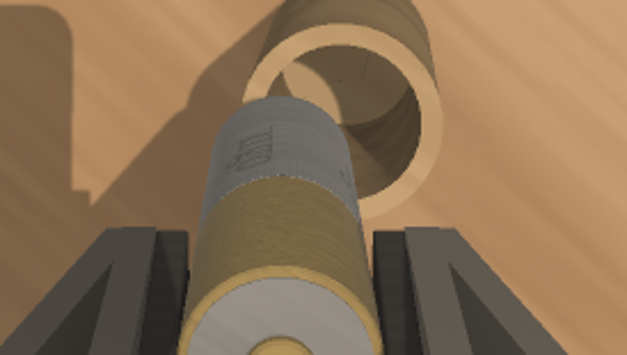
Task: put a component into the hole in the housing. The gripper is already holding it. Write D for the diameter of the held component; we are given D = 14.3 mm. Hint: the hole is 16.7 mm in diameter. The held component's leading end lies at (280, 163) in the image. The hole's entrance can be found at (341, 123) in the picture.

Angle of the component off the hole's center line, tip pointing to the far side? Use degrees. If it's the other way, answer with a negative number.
1

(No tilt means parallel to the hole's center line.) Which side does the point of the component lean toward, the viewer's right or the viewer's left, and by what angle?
The viewer's left, 4°

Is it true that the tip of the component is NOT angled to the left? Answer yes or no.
no

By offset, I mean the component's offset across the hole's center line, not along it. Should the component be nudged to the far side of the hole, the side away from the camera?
No

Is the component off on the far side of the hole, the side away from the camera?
Yes

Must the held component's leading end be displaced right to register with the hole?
Yes

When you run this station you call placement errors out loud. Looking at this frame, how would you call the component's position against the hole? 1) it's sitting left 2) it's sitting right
1

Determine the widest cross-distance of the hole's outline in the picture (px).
160

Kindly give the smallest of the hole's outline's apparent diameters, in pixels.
155

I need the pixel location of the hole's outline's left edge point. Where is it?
(262, 109)

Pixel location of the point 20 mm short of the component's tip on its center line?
(280, 226)

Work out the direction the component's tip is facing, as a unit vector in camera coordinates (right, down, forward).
[0.00, -0.12, 0.99]

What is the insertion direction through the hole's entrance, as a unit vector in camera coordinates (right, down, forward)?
[0.07, -0.12, 0.99]

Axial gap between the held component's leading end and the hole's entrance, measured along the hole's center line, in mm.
Hard to tell from nearly end-on: probably 0 to 9 mm. A side view would help.

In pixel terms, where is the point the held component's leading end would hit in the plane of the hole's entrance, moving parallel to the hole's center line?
(282, 154)
